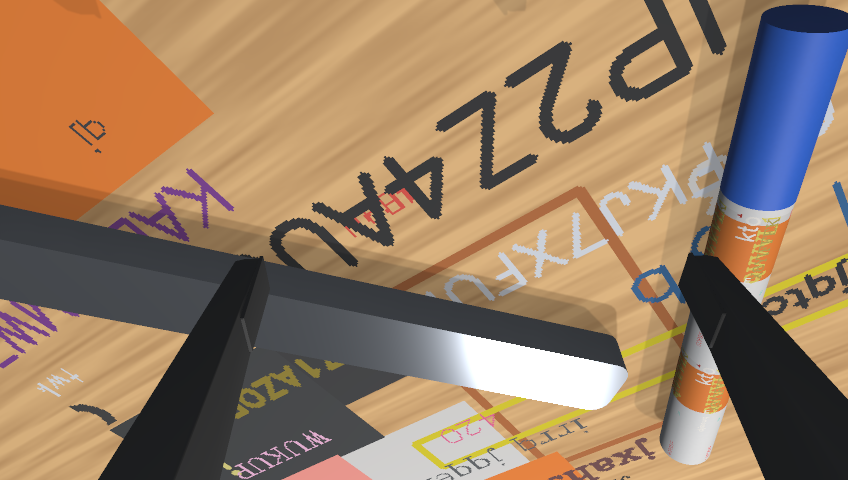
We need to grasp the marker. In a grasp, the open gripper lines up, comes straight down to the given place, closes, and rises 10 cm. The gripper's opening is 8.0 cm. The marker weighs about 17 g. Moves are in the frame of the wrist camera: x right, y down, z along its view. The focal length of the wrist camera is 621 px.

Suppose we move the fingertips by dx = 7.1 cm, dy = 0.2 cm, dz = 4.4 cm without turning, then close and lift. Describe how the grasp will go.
It's held firmly, and lifts cleanly.

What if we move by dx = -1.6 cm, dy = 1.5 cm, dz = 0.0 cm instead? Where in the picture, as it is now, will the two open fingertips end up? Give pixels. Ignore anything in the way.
(185, 352) and (602, 349)

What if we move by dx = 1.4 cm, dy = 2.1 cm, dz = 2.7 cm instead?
(353, 353) and (692, 350)
